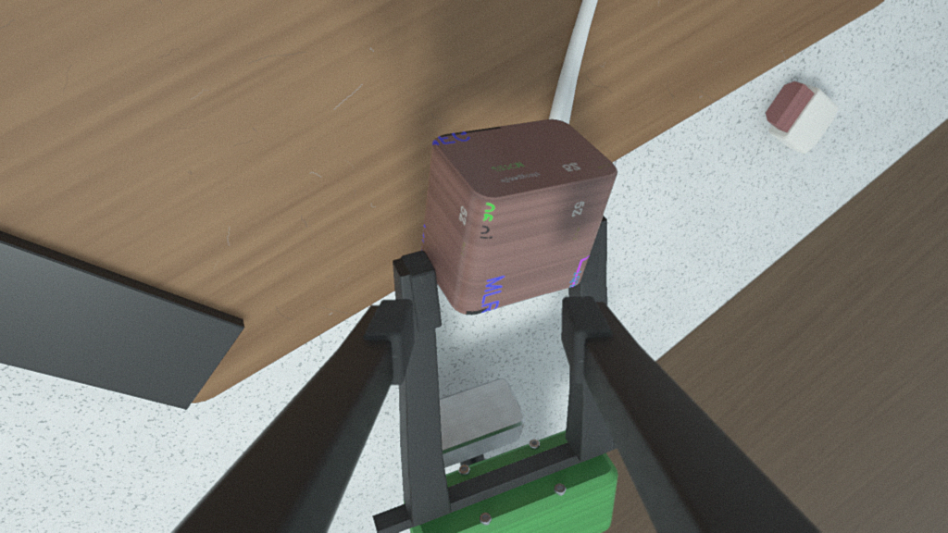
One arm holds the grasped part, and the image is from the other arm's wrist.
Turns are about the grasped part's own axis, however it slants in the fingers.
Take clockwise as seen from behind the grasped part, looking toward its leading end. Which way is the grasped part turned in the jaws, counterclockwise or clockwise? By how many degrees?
clockwise, 6°
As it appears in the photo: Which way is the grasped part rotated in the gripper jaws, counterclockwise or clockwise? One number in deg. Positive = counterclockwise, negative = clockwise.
6
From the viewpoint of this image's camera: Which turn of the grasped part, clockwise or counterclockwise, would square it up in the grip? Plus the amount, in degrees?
clockwise, 6°
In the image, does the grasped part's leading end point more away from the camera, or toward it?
toward
